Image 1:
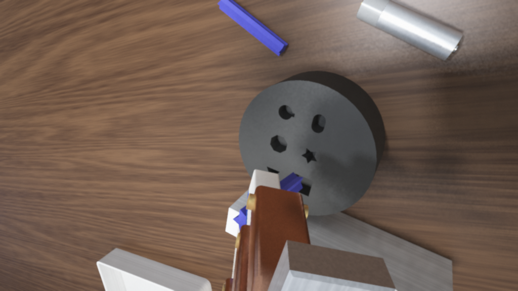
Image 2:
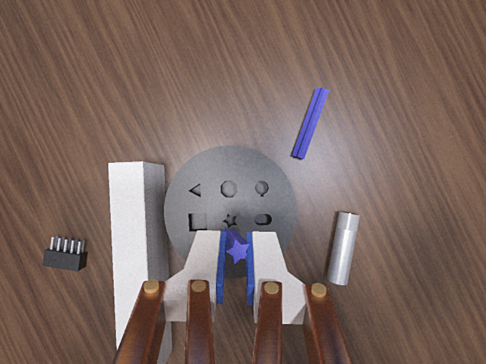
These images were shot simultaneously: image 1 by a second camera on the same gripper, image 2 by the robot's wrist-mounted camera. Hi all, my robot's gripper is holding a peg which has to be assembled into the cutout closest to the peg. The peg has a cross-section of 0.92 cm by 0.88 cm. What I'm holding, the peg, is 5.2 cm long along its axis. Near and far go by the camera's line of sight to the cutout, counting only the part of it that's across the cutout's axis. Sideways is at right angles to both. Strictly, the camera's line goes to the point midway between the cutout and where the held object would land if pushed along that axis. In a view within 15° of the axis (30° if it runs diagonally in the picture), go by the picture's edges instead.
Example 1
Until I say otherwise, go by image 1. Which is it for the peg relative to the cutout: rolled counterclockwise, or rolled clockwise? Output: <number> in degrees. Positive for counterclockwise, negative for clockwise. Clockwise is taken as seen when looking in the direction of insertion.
-4
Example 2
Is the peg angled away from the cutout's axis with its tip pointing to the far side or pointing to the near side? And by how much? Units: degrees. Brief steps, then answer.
If it were straight, the peg would be seen about 35° from end-on
It's seen about 28° from end-on
Its rear end leans 35 - 28 = 7° to the near side, so its tip points to the far side
Final answer: far side, 7 degrees
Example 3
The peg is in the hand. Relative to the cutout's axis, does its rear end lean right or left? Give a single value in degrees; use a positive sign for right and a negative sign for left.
-6
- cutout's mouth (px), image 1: [309, 156]
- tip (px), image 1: [295, 181]
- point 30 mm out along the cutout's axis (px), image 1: [290, 178]
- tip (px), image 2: [227, 234]
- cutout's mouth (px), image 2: [230, 220]
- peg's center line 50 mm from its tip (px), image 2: [238, 250]
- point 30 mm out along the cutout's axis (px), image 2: [226, 228]
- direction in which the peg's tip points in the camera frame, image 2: [-0.12, 0.04, 0.99]
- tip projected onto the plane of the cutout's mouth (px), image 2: [231, 226]
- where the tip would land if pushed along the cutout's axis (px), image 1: [315, 157]
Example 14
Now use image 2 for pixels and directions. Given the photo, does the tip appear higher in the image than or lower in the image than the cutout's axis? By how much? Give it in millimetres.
lower, 3.5 mm
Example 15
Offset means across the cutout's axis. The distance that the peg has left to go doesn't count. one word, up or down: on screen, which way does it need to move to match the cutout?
up
